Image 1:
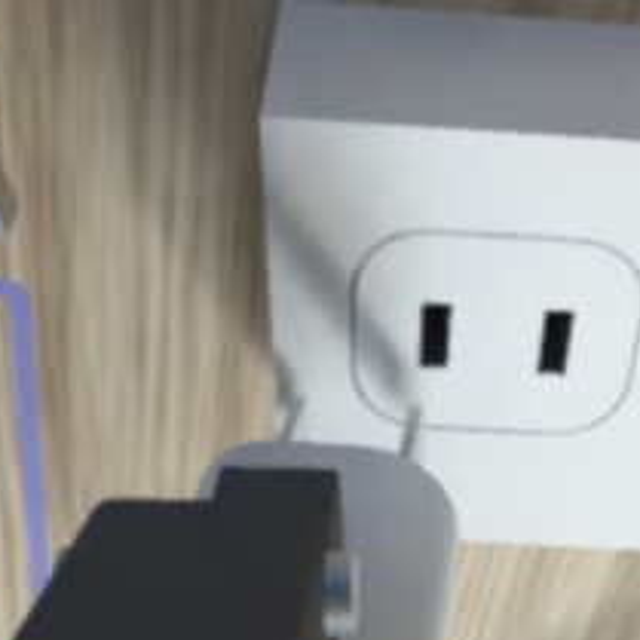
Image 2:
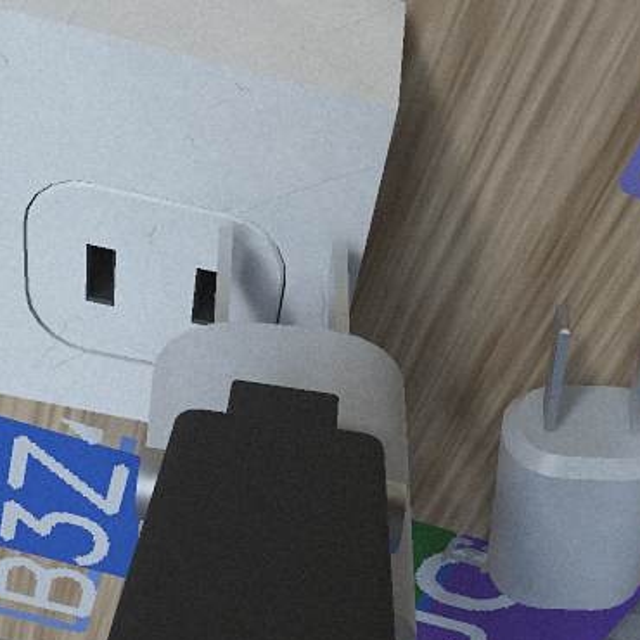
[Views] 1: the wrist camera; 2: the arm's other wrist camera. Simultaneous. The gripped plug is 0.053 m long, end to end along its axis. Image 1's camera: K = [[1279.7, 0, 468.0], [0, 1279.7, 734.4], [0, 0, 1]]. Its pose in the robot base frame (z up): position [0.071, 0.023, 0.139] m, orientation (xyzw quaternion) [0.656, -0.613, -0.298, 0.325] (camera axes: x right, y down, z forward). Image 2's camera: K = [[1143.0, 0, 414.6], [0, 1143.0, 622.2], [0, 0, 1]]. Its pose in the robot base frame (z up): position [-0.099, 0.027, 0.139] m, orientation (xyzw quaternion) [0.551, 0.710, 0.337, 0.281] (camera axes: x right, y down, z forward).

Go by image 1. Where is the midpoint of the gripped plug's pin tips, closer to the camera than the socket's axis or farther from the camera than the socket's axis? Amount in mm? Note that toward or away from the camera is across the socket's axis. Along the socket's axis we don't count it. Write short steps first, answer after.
Image 1: tip at (359, 425), socket at (495, 339)
Image 2: tip at (281, 251), socket at (154, 287)
Let g be the gap along the axis, d the offset away from image 1's camera, and s the offset to the right in image 1
s ≈ -14.3 mm
In image 1 it looks 8.4 mm out along the axis: 0.58 g + 0.81 d + 0.07 s = 8.4
In image 2 it looks -8.4 mm out along the axis: 0.62 g - 0.77 d + 0.14 s = -8.4
Solving: g = 2.2 mm, d = 10.1 mm
=> 10.1 mm farther
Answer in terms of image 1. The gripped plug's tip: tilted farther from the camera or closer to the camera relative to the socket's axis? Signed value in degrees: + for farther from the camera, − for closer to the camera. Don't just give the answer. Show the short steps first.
Tip at (359, 425)
10 mm back along its center line: (344, 474)
If it were straight, that would be at (355, 486)
The difference has a component of 10.7 px closer to the camera
At about 7.35 px/mm, that's 10.7 / 7.35 = 1.5 mm
Its tail end leans asin(1.5 / 10) = 9° that way, so its tip points farther from the camera
=> 9
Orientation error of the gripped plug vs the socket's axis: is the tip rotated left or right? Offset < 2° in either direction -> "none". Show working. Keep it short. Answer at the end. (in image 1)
Tip at (359, 425)
10 mm back along its center line: (344, 474)
If it were straight, that would be at (355, 486)
The difference has a component of 10.1 px left
At about 9.59 px/mm, that's 10.1 / 9.59 = 1.1 mm
Its tail end leans asin(1.1 / 10) = 6° that way, so its tip points right
=> right
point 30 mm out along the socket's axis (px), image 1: (501, 538)
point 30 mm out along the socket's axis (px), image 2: (105, 463)
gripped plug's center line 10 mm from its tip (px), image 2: (280, 317)
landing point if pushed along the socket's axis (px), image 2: (283, 240)
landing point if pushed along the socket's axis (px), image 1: (360, 412)
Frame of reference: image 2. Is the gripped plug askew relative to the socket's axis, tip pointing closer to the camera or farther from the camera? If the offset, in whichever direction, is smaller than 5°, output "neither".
closer
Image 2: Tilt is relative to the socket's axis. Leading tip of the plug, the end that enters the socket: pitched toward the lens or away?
Toward the lens
